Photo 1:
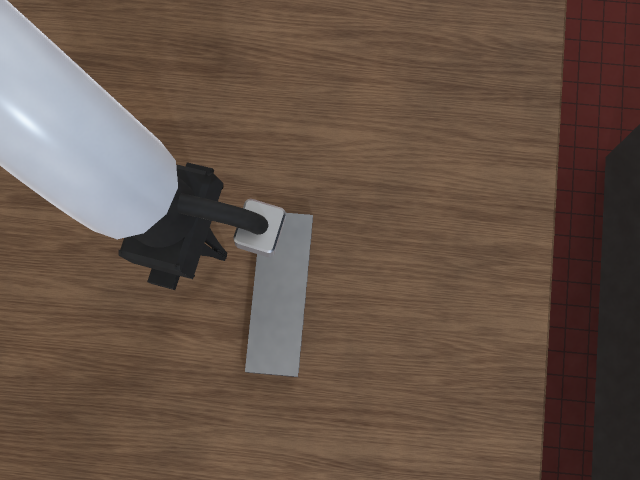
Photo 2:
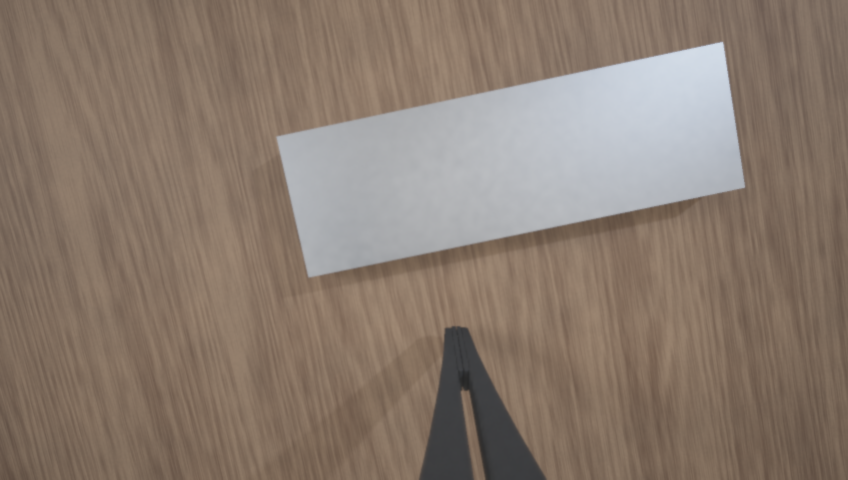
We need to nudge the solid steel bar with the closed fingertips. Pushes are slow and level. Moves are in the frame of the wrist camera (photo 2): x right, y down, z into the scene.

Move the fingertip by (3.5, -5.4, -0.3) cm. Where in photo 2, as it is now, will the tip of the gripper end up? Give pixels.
(567, 169)

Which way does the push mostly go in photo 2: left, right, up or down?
up

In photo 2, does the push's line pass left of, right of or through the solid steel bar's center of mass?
Right of it

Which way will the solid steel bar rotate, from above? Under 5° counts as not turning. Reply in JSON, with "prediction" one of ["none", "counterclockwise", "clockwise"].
{"prediction": "counterclockwise"}
